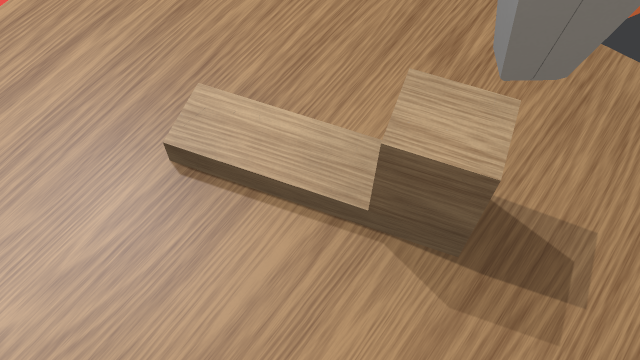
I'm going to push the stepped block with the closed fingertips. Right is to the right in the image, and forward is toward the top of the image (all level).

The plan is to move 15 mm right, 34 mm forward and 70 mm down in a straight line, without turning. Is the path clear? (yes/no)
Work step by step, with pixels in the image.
Path of the gripper's tip: [526, 67] to [487, 126]
Height above the table: 112 mm to 42 mm
After 63 mm, a finger hits the stepped block at [494, 126].
Answer: no
